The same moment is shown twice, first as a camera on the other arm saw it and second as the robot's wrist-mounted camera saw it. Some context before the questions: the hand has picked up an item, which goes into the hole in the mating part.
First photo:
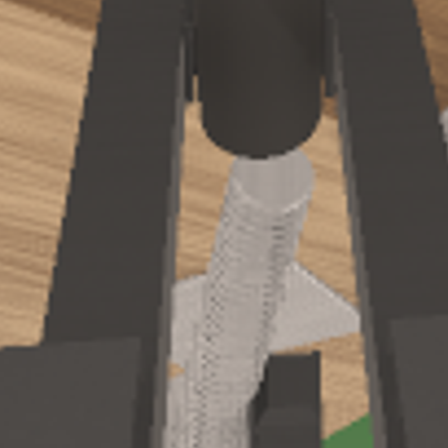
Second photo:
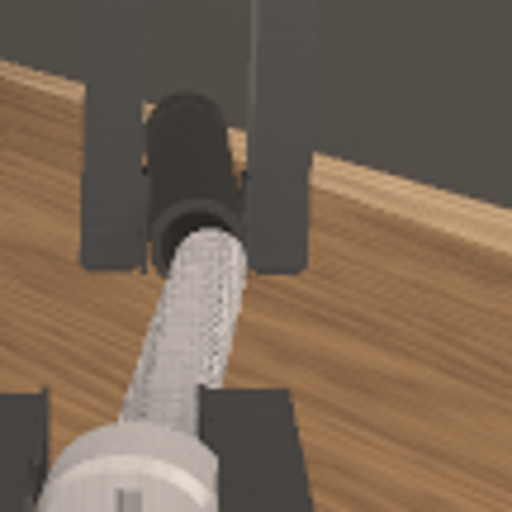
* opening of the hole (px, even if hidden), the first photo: (261, 110)
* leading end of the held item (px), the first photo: (273, 171)
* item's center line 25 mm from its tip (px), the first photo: (241, 302)
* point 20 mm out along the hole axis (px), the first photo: (263, 223)
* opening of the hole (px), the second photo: (198, 245)
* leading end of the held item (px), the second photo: (211, 262)
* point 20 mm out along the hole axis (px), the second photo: (205, 312)
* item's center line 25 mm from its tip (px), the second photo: (185, 354)
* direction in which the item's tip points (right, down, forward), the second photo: [0.06, -0.30, 0.95]
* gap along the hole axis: 0.86 cm
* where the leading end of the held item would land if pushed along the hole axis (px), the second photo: (208, 235)
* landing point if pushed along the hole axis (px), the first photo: (273, 121)
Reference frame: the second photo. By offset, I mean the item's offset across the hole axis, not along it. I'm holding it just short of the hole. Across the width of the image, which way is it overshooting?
To the right.
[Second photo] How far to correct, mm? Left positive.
1.5 mm
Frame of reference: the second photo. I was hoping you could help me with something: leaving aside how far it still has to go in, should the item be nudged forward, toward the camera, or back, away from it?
back
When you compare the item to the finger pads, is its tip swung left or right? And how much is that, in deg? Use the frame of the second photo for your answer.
10° right
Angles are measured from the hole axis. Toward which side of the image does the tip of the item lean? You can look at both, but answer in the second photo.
Right
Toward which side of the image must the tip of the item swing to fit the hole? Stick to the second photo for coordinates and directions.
Left
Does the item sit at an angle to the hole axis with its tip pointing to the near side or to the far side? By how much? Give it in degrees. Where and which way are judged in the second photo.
1° to the far side
